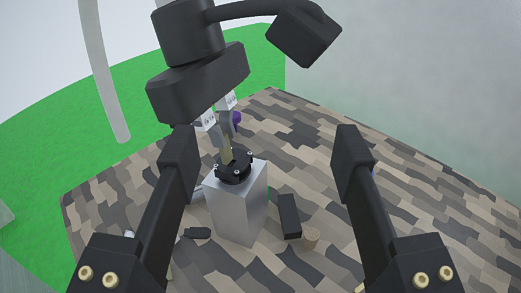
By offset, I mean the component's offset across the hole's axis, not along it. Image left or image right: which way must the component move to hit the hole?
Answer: Image right
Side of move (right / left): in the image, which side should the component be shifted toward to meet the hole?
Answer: Right
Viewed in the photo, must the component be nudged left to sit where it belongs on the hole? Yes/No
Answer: No
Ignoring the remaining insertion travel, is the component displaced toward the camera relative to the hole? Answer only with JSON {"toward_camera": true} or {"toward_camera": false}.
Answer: {"toward_camera": true}
